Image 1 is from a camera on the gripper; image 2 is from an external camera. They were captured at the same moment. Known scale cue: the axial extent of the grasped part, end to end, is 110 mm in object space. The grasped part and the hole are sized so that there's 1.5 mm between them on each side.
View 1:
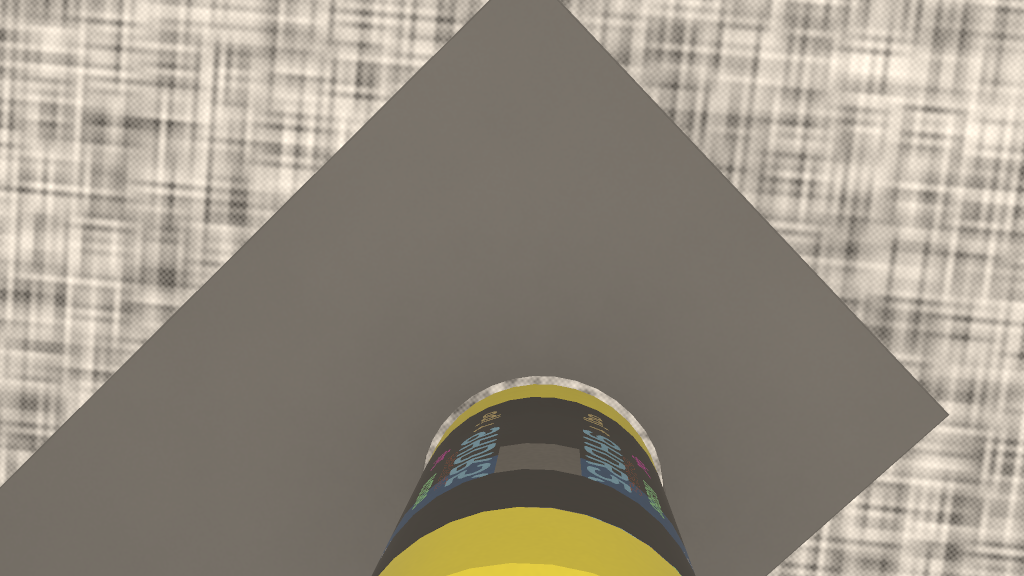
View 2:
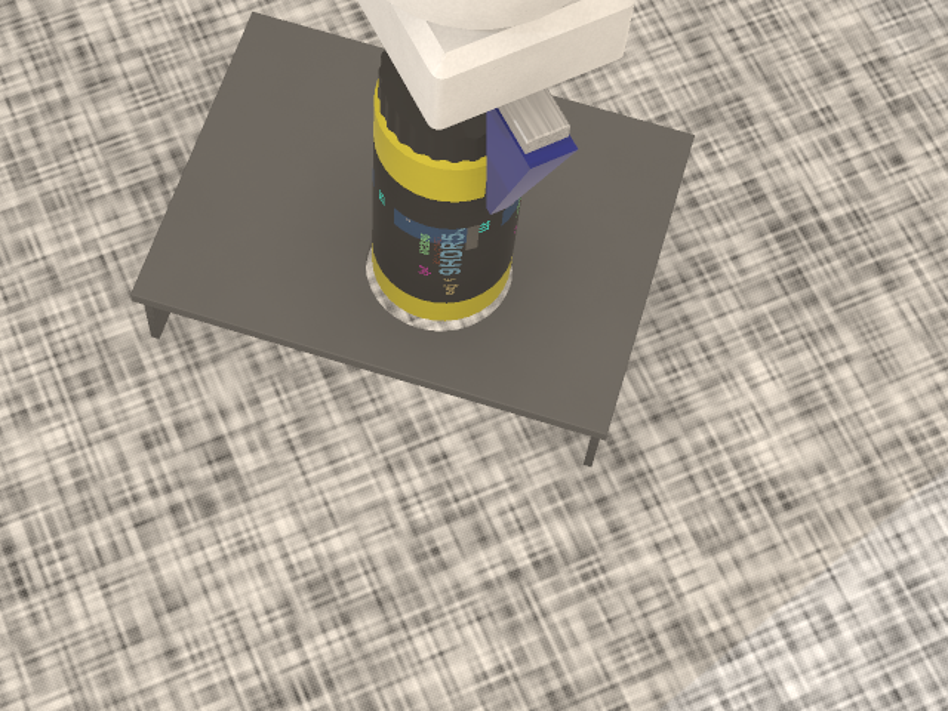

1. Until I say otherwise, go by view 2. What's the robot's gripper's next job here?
It's lined up and straight, so slide it straight in.
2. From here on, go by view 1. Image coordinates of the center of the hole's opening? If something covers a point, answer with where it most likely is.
(541, 497)
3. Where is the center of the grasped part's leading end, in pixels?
(541, 497)
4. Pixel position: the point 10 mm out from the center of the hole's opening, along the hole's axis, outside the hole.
(540, 514)
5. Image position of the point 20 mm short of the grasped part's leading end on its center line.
(539, 531)
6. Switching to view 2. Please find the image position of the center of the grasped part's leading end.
(441, 261)
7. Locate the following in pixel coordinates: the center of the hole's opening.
(439, 264)
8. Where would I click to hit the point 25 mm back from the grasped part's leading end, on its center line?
(444, 224)
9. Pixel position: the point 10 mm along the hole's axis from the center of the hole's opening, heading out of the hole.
(440, 250)
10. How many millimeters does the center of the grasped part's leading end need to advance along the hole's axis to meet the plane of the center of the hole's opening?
1.8 mm
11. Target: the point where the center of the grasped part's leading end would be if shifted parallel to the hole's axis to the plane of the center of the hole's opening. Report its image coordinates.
(441, 264)
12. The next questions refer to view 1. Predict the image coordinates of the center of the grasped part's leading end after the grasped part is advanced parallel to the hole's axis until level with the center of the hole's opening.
(541, 495)
